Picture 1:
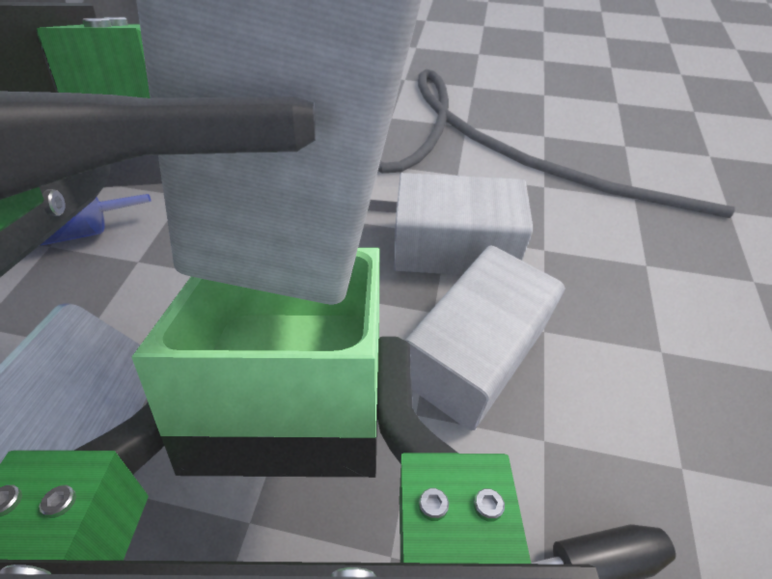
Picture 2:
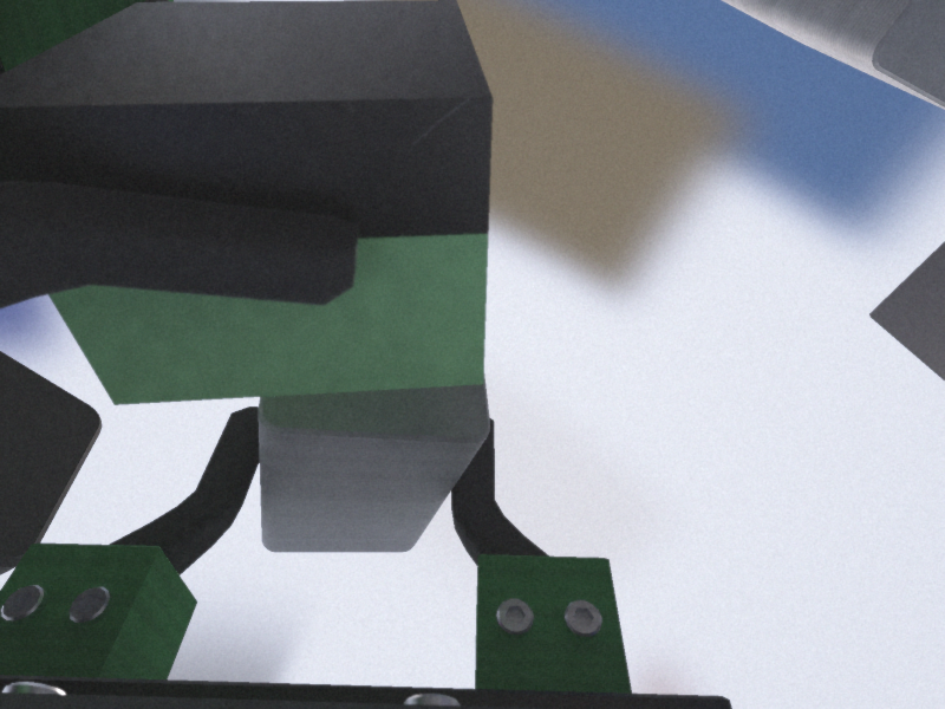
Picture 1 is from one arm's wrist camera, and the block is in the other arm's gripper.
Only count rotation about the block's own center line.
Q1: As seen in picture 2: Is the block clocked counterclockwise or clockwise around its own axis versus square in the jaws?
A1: counterclockwise

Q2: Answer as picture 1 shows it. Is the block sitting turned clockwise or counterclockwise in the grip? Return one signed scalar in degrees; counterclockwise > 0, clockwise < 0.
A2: -6
